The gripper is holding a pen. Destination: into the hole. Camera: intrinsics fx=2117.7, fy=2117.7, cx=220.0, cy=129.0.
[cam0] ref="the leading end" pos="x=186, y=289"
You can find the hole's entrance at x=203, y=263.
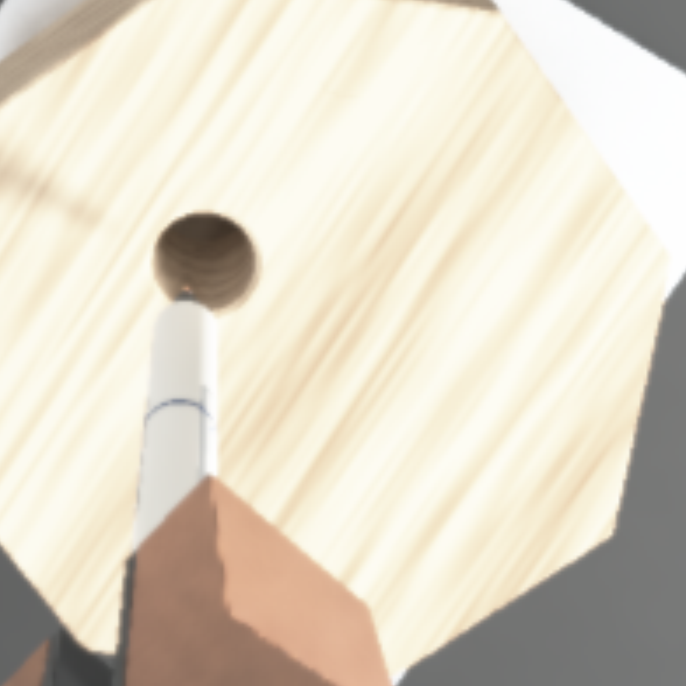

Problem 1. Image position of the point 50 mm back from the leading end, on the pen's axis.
x=178, y=449

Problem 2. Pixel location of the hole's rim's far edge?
x=201, y=313

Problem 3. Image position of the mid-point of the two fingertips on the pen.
x=173, y=659

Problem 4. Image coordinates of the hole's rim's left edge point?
x=150, y=261

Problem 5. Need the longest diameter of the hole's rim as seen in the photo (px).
105 px

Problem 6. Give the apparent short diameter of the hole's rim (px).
100 px

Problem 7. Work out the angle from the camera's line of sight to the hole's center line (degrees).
17°

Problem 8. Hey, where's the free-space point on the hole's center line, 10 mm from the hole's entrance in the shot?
x=202, y=288

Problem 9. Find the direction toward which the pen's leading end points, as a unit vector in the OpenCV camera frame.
[0.00, -0.23, 0.97]

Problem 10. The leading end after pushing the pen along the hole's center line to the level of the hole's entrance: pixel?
x=188, y=265

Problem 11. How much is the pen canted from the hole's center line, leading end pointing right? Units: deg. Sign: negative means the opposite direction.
0

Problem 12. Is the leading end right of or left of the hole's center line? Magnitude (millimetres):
Left, 1.8 mm

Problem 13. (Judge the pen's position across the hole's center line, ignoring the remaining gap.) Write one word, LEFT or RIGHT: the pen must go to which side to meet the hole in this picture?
RIGHT

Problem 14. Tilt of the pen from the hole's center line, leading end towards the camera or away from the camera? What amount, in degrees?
0°

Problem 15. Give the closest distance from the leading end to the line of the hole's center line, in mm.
1.9 mm
